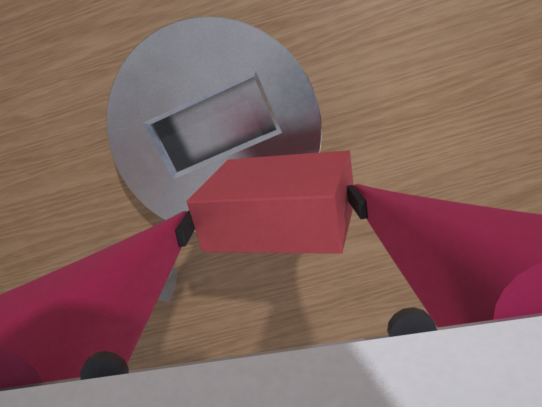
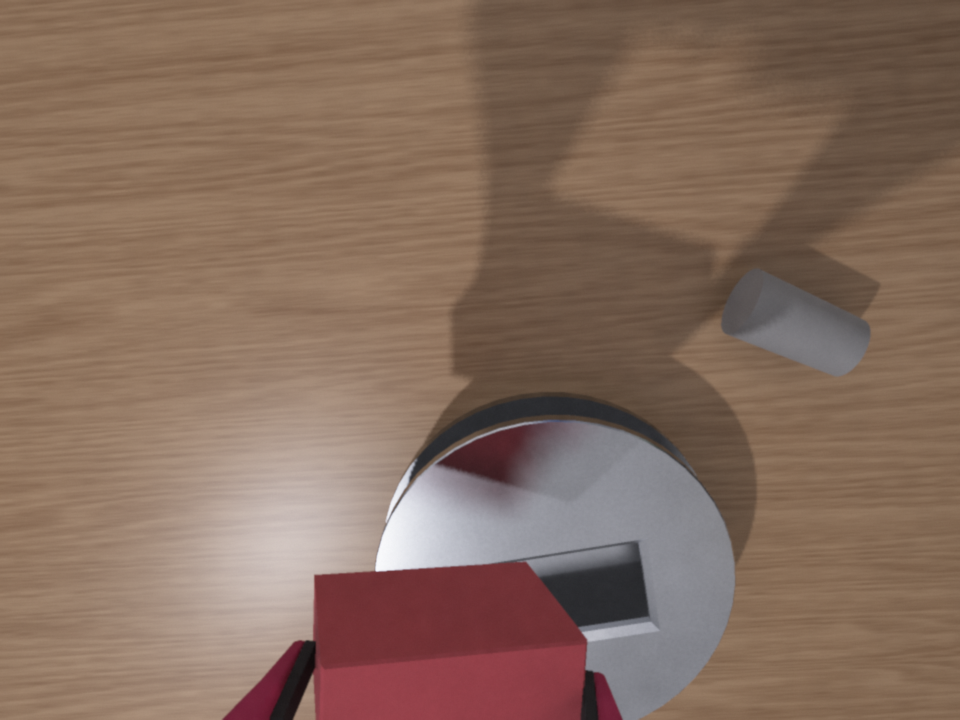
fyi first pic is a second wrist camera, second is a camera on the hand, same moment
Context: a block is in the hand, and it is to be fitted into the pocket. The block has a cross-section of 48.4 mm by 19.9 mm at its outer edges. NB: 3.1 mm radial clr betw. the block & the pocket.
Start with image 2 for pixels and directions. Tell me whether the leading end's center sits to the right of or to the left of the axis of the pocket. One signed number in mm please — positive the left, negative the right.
33

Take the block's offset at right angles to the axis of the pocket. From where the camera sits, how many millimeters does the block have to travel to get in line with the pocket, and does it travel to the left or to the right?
33 mm, to the right

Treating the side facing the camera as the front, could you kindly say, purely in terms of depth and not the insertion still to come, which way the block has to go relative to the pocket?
Toward the back

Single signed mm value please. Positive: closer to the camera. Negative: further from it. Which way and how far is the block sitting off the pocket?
23

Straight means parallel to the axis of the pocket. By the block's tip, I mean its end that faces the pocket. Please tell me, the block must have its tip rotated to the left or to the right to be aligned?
To the right.

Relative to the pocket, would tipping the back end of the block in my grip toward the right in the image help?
No

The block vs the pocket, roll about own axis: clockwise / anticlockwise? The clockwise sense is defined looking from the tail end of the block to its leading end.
clockwise

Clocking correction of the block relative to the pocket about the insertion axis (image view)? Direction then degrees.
CCW 14 deg

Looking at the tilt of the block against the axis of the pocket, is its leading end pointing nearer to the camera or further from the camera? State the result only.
further

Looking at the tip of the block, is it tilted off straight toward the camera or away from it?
Away
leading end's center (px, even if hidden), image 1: [290, 178]
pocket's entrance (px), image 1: [212, 127]
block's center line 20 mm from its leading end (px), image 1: [276, 202]
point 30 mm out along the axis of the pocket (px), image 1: [197, 137]
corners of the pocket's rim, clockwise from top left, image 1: [148, 125], [253, 76], [276, 130], [174, 174]
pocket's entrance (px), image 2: [551, 601]
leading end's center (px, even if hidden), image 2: [422, 608]
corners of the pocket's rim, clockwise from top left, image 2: [448, 576], [641, 546], [652, 626], [466, 654]
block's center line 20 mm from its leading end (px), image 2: [439, 655]
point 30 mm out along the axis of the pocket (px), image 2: [561, 673]
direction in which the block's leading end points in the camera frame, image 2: [-0.26, -0.13, 0.96]
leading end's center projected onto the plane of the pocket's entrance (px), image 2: [434, 529]
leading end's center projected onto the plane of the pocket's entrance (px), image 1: [291, 158]

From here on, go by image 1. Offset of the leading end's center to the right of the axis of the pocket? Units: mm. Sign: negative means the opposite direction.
37

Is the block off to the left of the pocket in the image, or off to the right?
It's off to the right.

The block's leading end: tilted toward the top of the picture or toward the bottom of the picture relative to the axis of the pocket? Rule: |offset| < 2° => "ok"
up

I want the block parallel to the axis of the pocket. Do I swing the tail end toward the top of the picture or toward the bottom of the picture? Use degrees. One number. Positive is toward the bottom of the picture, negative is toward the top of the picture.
-10
